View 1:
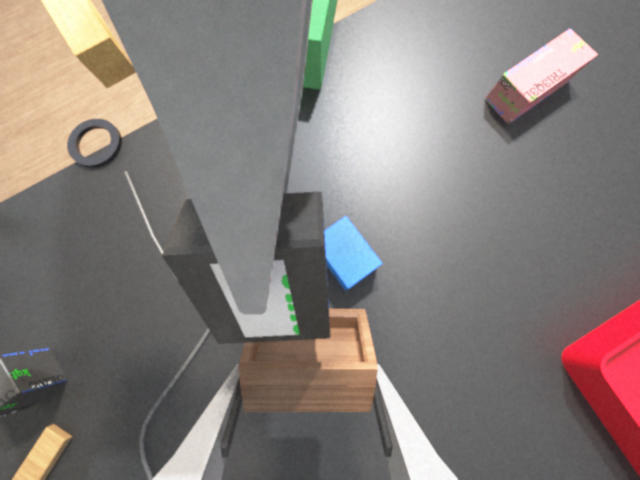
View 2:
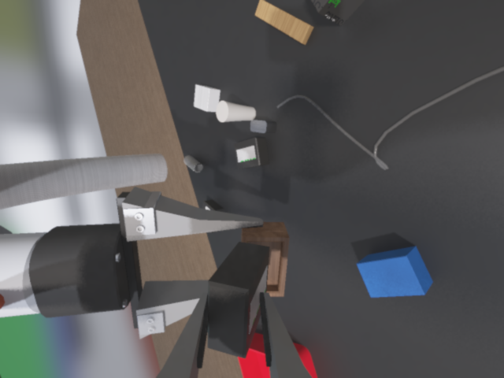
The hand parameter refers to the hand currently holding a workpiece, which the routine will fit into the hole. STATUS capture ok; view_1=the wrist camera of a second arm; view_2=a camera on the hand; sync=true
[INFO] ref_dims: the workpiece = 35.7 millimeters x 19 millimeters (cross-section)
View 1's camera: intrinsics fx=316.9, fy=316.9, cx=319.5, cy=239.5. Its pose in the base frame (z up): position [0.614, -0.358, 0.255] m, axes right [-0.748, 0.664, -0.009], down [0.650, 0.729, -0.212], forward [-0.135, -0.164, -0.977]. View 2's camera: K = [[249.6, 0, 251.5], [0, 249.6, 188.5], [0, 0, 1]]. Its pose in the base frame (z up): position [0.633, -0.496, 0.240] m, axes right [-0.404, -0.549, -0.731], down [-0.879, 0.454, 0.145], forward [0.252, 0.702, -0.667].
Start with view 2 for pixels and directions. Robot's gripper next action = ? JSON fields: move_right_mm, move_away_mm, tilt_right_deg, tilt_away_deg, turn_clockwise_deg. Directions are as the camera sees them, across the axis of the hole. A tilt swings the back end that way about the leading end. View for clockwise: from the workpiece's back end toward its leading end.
{"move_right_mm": 7.1, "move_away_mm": 12.2, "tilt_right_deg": 18, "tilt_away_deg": 8, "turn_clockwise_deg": 0}

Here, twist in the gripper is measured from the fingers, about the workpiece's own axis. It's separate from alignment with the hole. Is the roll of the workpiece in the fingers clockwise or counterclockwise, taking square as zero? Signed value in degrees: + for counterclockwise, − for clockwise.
-0.9
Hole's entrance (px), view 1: [309, 335]
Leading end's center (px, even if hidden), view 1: [276, 316]
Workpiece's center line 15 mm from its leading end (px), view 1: [269, 291]
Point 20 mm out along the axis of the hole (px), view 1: [309, 294]
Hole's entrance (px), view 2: [264, 268]
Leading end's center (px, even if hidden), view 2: [253, 270]
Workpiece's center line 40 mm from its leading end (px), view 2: [230, 313]
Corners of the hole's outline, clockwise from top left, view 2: [247, 242], [283, 242], [278, 292], [245, 292]
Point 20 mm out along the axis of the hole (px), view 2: [266, 288]
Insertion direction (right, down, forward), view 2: [-0.05, -0.31, 0.95]
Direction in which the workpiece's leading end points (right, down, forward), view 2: [0.27, -0.20, 0.94]
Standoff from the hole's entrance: 17.1 mm
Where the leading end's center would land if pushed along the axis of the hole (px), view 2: [252, 254]
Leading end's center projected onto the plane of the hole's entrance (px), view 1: [278, 352]
